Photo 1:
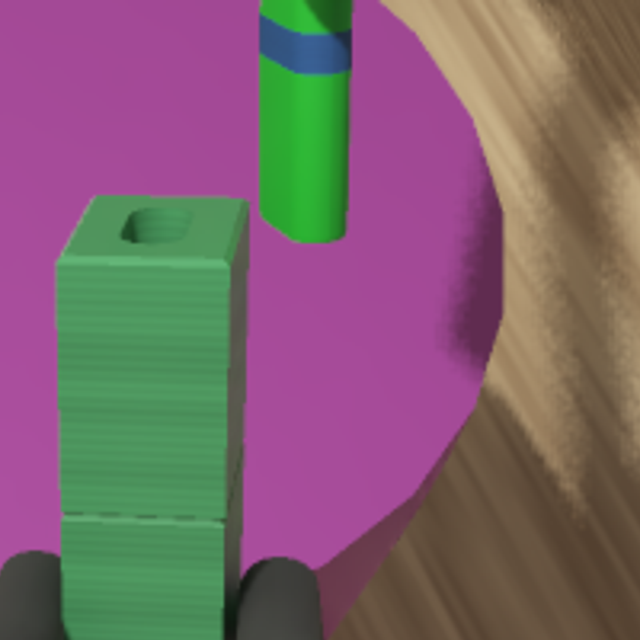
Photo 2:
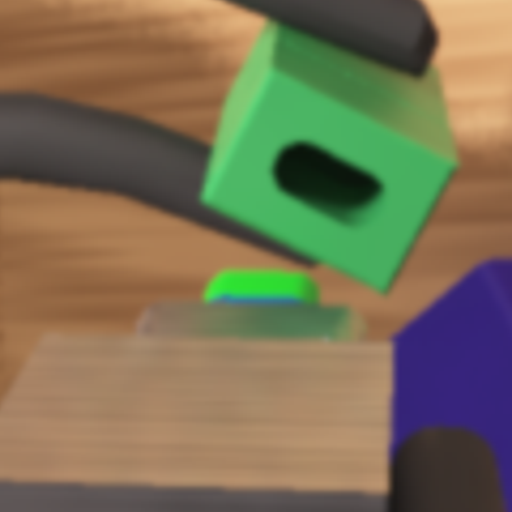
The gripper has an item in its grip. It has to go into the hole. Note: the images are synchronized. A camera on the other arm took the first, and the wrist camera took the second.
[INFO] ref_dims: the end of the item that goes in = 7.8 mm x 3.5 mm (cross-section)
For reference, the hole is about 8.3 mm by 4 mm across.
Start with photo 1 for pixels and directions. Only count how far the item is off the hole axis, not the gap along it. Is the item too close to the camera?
Yes.

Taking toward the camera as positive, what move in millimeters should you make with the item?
-1.1 mm

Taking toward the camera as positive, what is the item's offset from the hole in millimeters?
1.1 mm

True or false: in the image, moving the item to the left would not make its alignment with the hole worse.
True

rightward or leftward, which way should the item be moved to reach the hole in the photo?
leftward

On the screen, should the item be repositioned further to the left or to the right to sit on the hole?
It should be repositioned further to the left.
